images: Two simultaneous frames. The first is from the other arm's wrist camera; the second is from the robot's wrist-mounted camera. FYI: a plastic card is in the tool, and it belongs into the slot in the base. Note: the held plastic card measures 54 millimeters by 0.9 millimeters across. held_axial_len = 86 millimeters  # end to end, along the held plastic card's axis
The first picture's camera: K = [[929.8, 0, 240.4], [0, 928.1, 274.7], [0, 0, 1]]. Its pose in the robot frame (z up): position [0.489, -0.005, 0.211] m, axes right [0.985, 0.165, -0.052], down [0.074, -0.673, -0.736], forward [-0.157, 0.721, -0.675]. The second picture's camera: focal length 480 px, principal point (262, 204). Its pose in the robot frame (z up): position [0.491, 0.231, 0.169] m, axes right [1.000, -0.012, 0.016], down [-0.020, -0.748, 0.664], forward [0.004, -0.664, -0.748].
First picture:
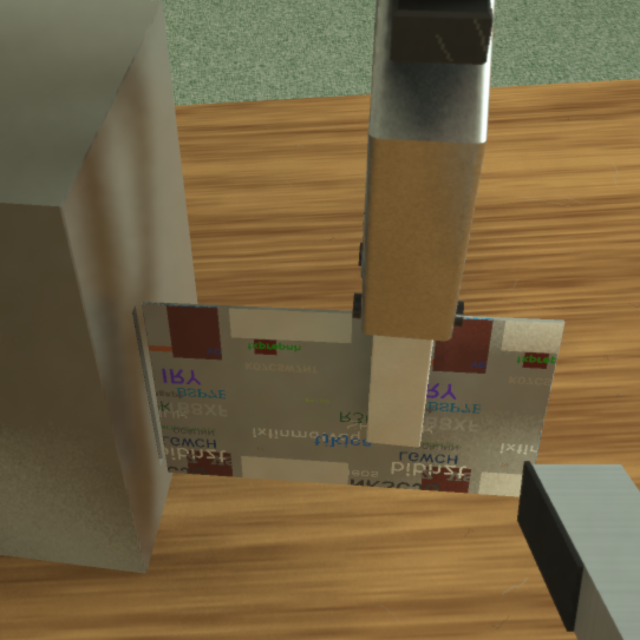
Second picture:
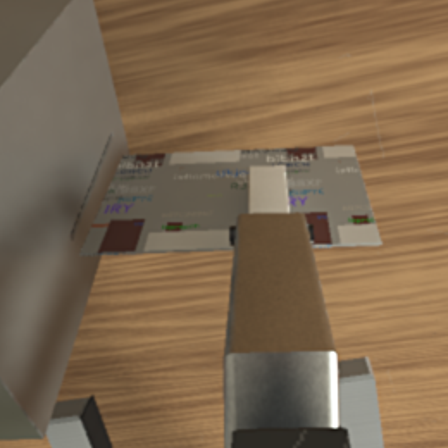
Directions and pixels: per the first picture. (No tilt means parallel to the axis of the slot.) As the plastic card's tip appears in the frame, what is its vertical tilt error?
Tip tilted down

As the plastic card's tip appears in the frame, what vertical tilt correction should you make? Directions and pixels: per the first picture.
Tip tilted up

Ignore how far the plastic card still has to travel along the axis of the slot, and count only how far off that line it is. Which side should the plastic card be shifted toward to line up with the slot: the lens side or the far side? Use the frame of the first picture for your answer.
the far side

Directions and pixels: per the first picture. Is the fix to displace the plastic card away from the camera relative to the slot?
Yes

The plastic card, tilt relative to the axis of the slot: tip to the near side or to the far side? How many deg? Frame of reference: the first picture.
Near side, 1°

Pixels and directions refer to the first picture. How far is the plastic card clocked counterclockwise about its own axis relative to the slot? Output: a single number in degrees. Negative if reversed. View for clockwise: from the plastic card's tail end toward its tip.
-4
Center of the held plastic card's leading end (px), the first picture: (156, 393)
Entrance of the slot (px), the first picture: (149, 392)
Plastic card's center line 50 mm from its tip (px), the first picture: (376, 406)
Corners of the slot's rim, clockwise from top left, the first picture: (135, 312), (161, 456), (160, 460), (134, 316)
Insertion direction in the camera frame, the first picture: [-0.98, -0.07, 0.16]
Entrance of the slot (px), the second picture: (94, 179)
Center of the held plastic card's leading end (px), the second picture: (104, 198)
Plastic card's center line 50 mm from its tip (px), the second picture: (255, 192)
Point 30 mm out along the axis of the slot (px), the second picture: (184, 177)
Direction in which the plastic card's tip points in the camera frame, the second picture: [-1.00, 0.04, 0.03]
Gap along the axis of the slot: 3 mm
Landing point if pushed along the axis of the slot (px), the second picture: (94, 199)
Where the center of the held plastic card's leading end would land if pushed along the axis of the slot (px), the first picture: (141, 392)
